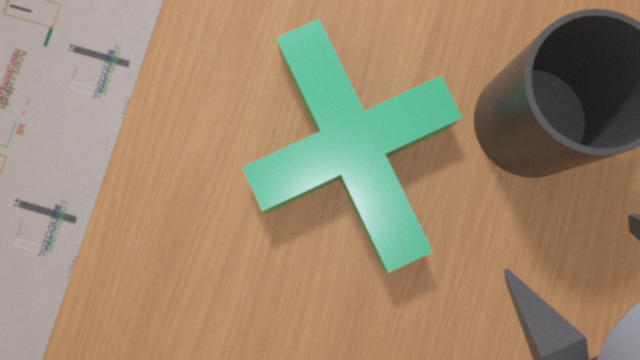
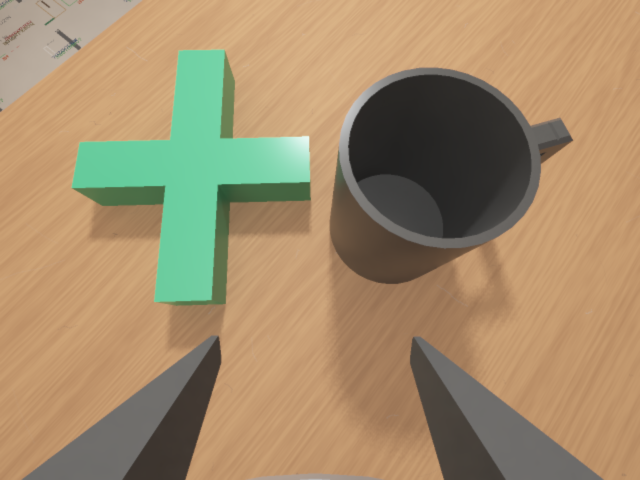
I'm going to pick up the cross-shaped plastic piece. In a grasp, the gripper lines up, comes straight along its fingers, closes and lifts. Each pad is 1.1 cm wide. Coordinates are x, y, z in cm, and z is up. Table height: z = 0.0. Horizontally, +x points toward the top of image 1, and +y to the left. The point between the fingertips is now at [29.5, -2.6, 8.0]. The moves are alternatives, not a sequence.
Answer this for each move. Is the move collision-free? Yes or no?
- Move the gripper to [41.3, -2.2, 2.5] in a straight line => No
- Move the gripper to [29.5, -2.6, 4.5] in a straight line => Yes
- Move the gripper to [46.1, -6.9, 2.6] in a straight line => No
